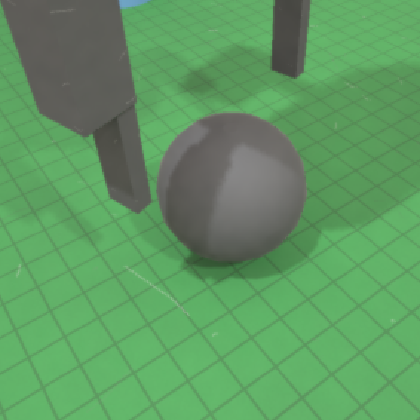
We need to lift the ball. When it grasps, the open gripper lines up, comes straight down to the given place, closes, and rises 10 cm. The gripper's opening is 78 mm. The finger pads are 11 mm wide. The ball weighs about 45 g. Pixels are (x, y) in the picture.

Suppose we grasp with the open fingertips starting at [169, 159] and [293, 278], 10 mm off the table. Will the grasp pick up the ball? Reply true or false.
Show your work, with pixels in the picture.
Way in: clear.
The fingers overlap it by 43 mm from their tips.
Width at the pads: 52 mm
Once gripped, the pads press on it head-on.
Weight: about 45 g
Center of mass: [231, 187], 0 mm horizontally from the middle of where it's gripped
The pads can hold that.
Answer: true
